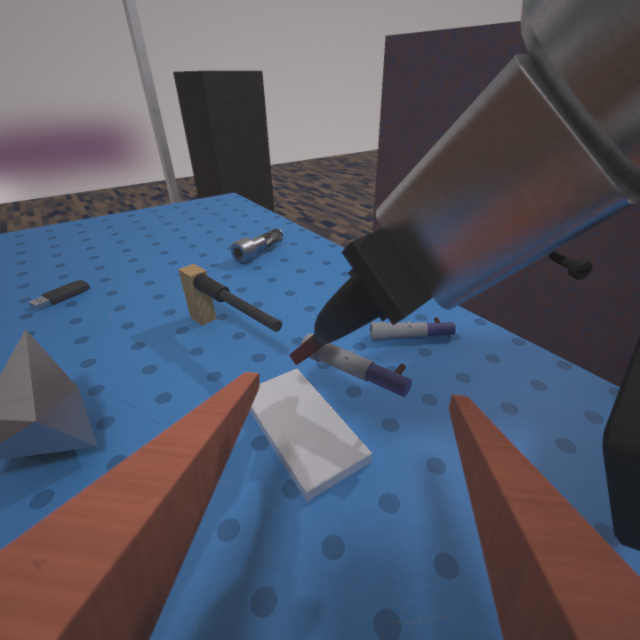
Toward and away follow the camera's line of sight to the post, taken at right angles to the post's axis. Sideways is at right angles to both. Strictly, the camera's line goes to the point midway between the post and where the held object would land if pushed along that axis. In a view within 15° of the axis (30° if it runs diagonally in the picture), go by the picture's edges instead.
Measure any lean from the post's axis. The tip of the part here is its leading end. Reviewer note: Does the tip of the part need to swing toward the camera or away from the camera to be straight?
The tip needs to swing 5° away from the camera.

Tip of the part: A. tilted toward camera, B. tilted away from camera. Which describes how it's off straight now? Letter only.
A

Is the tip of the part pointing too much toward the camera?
Yes

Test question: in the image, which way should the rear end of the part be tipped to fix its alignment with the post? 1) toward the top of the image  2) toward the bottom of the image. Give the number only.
2

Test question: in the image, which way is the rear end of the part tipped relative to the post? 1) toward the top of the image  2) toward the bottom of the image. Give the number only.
1

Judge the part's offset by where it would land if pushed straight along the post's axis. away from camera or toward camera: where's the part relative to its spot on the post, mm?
toward camera, 2.1 mm

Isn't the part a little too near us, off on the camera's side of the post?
Yes
